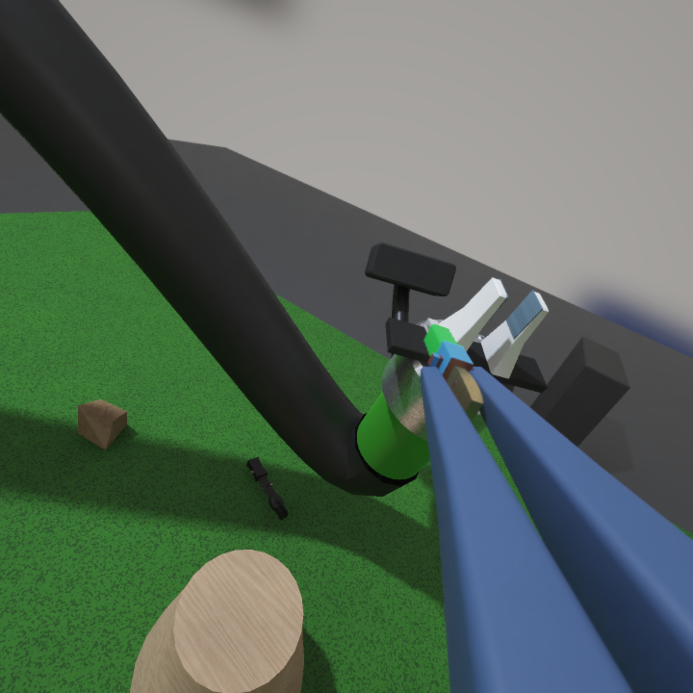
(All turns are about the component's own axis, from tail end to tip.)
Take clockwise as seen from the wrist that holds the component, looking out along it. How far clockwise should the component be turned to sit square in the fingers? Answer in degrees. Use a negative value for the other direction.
-19
